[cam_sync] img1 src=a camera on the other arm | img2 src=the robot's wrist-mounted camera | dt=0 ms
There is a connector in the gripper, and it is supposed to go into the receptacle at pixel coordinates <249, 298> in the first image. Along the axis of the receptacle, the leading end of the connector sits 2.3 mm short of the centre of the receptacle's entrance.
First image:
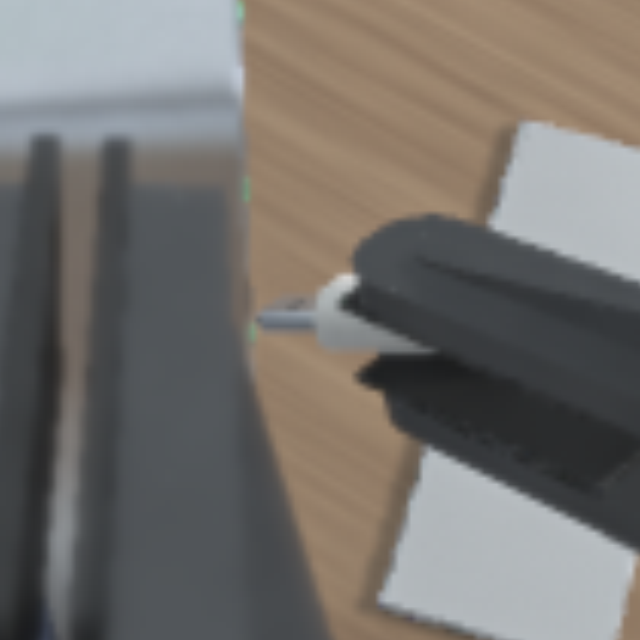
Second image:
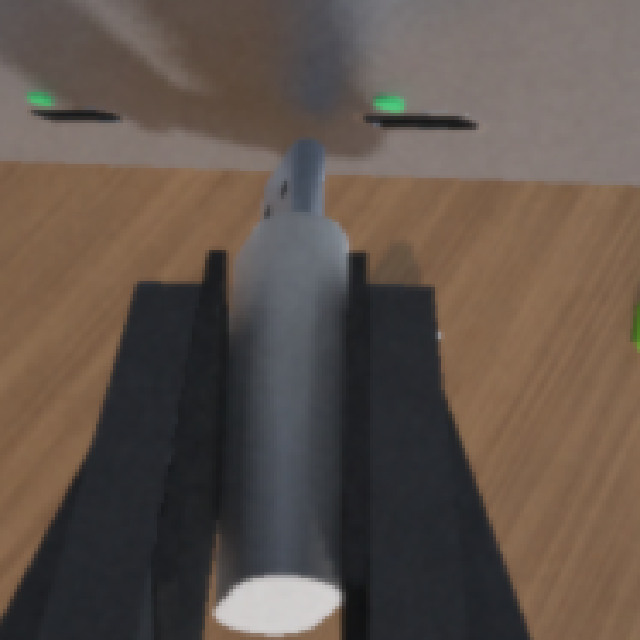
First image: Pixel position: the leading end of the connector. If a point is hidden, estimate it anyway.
[270, 313]
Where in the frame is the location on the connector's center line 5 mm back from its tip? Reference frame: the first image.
[313, 314]
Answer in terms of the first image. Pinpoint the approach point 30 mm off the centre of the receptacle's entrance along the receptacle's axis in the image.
[536, 286]
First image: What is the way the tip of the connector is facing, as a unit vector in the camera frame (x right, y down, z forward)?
[-0.91, 0.05, 0.42]
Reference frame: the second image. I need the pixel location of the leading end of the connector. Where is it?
[293, 167]
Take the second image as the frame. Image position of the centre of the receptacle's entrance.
[419, 121]
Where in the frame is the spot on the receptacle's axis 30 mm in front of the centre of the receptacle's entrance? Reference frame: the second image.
[334, 566]
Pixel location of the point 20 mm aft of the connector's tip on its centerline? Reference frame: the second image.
[284, 412]
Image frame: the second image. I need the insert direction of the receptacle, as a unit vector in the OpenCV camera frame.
[0.20, -0.94, 0.26]
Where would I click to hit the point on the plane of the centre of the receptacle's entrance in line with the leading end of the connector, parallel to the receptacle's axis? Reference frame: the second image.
[299, 138]
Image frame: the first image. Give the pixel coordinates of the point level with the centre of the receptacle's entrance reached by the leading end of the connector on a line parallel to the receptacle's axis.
[249, 314]
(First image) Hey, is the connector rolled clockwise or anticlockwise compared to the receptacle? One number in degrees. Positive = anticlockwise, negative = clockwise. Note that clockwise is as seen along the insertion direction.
40
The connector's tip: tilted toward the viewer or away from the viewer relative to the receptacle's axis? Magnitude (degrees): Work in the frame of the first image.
22° away
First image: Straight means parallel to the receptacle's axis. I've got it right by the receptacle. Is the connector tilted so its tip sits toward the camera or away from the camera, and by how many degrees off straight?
Tip away from the camera, 22°
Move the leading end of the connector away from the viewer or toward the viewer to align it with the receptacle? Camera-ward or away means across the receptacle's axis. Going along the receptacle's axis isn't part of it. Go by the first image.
toward
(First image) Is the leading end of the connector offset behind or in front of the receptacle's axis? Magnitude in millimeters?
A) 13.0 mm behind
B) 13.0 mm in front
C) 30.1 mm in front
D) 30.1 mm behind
A
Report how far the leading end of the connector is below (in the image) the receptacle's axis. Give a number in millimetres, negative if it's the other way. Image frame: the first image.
1.7
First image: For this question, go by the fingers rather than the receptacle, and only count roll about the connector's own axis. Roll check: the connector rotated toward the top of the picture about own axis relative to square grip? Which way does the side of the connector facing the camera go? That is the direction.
yes
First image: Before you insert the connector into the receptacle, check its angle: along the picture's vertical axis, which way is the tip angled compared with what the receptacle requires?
Up
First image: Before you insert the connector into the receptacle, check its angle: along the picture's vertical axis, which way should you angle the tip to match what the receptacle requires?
Down
